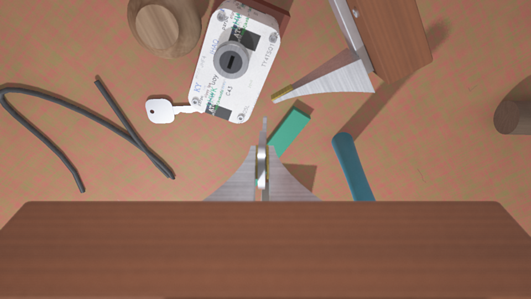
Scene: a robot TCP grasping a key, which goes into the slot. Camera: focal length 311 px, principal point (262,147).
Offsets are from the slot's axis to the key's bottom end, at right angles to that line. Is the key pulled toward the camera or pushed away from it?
pushed

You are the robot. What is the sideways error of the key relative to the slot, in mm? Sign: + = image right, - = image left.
+25 mm

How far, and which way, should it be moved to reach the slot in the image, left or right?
25 mm left

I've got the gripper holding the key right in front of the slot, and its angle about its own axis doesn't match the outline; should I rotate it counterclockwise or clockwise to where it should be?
Rotate it 22° clockwise.
